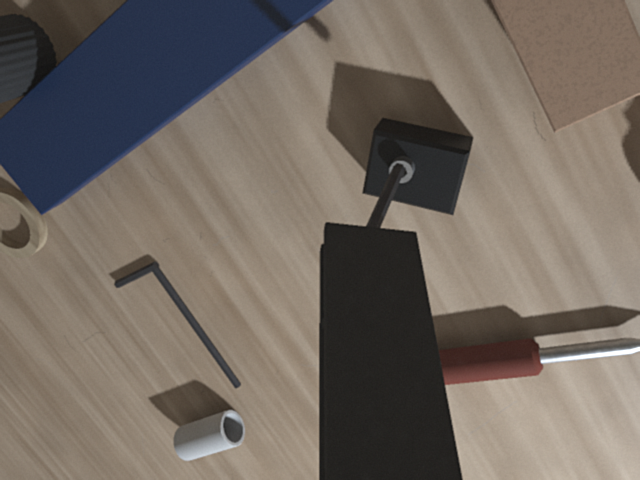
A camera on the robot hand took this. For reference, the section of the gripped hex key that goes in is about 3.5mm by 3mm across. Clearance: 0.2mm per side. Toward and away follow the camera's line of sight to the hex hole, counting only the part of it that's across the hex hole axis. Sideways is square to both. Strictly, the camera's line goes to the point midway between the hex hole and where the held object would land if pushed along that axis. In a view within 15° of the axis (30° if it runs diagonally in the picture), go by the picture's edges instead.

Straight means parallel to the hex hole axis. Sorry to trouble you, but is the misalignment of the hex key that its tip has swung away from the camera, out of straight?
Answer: No
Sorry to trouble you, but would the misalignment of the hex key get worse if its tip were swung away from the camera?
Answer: No
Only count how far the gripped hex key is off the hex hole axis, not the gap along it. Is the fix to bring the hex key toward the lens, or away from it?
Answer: Away from the lens, 3 mm.
